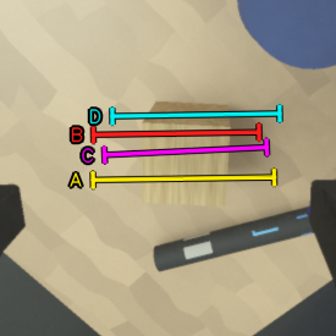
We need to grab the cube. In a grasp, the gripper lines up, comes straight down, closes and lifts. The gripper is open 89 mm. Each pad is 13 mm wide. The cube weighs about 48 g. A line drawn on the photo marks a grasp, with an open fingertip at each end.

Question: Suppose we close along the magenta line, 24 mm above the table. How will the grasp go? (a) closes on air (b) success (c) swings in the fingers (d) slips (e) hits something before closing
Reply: b
